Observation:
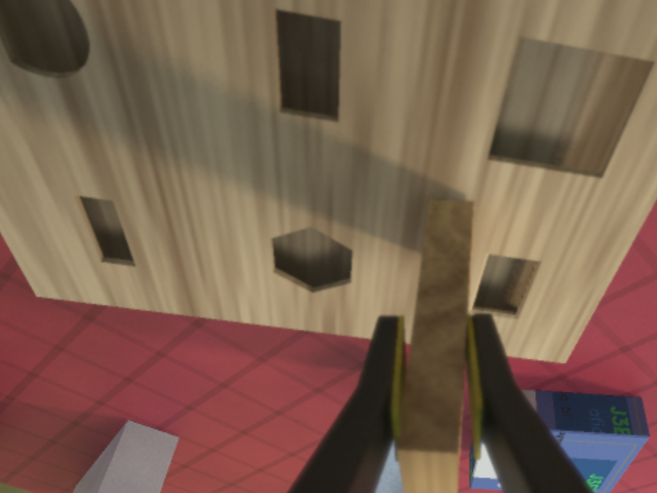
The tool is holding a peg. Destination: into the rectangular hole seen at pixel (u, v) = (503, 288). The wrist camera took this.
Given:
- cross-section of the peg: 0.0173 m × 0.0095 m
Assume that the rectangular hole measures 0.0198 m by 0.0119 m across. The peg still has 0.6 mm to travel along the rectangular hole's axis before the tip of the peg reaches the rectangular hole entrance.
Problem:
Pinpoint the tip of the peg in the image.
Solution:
(451, 231)
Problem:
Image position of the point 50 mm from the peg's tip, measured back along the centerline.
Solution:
(433, 428)
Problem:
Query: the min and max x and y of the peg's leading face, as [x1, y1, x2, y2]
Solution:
[429, 199, 474, 259]
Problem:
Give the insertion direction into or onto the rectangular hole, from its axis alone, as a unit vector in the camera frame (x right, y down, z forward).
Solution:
[0.03, -0.79, 0.61]
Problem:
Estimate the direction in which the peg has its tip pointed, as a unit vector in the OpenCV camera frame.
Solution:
[0.07, -0.81, 0.59]
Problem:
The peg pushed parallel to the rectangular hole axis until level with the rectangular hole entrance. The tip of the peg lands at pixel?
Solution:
(451, 229)
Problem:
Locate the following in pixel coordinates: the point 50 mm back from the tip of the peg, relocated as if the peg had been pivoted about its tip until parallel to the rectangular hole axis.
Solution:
(445, 424)
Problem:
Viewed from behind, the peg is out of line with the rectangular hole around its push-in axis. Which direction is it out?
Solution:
Counterclockwise
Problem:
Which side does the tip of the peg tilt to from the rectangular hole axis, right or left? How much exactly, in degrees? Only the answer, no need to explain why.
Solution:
Right, 2°
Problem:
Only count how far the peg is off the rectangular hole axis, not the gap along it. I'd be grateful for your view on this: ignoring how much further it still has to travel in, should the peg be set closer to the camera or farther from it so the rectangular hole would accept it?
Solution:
farther
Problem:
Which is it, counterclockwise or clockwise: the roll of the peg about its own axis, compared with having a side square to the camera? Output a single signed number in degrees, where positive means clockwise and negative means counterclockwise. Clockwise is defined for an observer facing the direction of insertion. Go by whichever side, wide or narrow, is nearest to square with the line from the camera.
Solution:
-4
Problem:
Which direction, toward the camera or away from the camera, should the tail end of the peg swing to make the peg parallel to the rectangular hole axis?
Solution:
Toward
